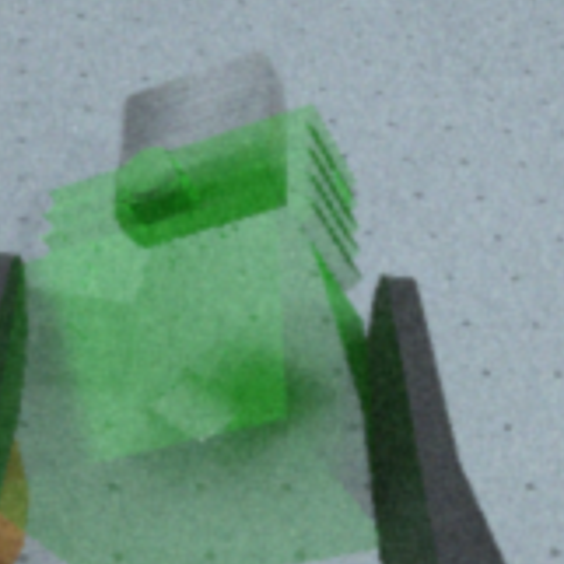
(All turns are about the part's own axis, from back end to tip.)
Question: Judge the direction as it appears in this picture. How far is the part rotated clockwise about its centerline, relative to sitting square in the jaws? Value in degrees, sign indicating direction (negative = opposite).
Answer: -29
